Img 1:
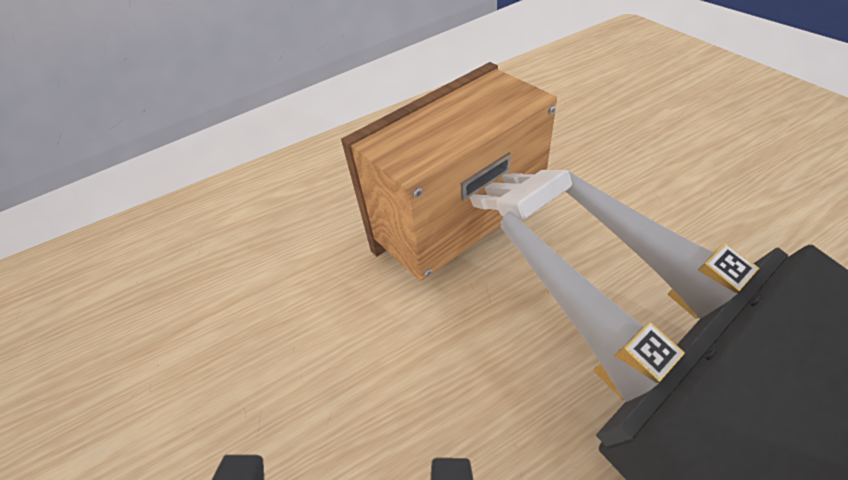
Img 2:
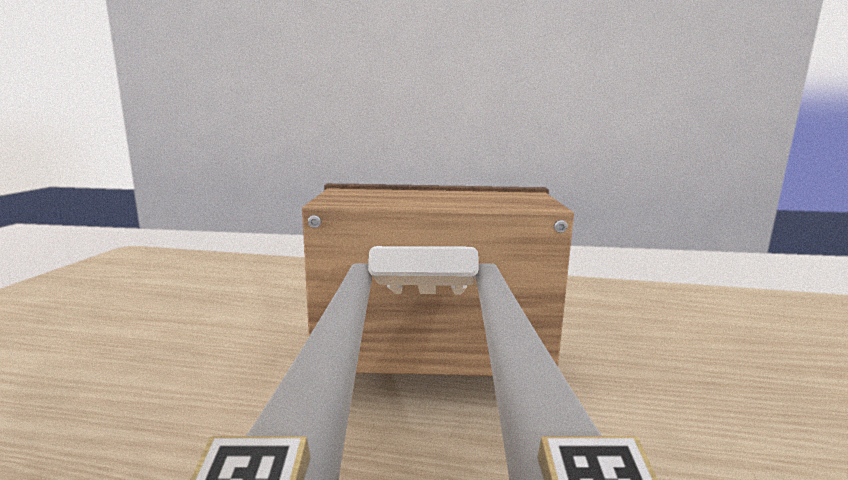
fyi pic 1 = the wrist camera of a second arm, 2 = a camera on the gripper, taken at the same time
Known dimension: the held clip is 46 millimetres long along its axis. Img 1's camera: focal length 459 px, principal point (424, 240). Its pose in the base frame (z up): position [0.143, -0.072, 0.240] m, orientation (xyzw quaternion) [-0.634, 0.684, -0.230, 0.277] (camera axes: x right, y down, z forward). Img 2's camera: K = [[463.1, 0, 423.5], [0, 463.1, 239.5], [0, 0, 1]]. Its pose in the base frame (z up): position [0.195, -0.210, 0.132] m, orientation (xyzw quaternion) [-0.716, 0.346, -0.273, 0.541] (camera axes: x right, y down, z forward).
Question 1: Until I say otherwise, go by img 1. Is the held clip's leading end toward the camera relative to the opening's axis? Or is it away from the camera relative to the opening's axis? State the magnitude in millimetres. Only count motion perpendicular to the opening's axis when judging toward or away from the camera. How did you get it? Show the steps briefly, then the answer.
Img 1: leading end at (489, 190), opening at (487, 177)
Img 2: leading end at (427, 286), opening at (430, 267)
Let g be the gap along the axis, d the offset away from img 1's camera, and s the offset downward in img 1
s ≈ 5.3 mm
In img 1 it looks 5.2 mm out along the axis: 0.85 g + 0.53 d - 0.01 s = 5.2
In img 2 it looks -1.1 mm across the axis (right is positive): 0.62 d - 0.79 s = -1.1
Solving: g = 3.1 mm, d = 5.0 mm
Final answer: 5.0 mm away
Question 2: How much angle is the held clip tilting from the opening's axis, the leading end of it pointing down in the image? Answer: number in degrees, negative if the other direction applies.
+17
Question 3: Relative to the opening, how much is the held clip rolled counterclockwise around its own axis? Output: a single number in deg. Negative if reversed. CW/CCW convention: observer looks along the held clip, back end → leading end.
+1
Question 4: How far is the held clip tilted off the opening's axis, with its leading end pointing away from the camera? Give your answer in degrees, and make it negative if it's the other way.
+26
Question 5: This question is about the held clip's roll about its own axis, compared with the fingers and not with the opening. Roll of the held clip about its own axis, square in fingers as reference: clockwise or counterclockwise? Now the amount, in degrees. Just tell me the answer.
1 degree clockwise
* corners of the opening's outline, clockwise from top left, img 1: (466, 185), (508, 158), (507, 169), (466, 196)
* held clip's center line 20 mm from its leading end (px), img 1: (512, 191)
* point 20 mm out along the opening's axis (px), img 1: (513, 194)
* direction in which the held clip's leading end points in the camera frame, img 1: [-0.47, -0.14, 0.87]
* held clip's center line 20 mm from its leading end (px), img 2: (426, 276)
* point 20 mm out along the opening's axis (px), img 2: (430, 284)
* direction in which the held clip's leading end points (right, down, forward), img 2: [0.04, 0.27, 0.96]
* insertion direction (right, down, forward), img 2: [0.01, -0.27, 0.96]
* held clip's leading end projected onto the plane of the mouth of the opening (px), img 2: (427, 283)
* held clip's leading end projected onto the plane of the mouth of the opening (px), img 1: (486, 187)
